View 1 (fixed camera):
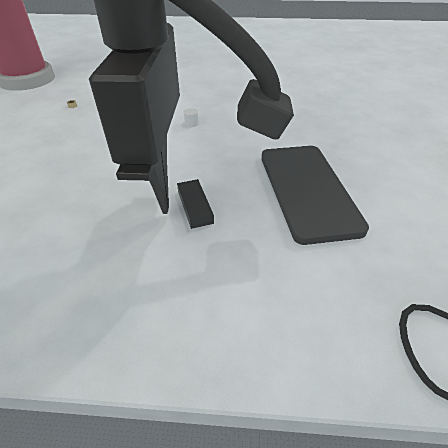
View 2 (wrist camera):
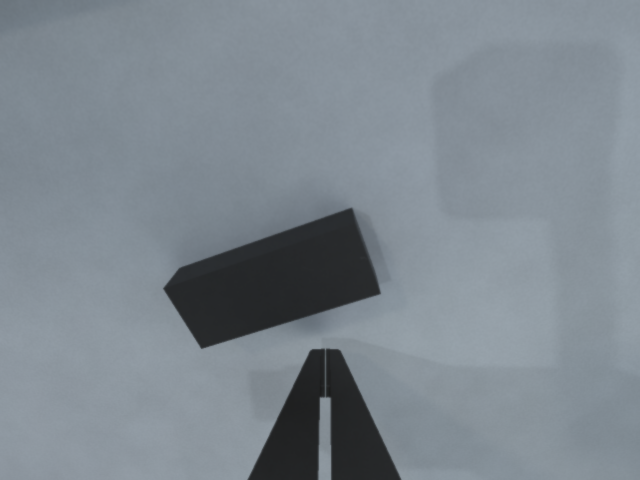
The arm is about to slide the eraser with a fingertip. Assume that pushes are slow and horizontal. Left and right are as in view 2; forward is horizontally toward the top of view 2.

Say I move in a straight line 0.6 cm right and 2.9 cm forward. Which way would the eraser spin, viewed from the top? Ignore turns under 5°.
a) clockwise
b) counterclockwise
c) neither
b
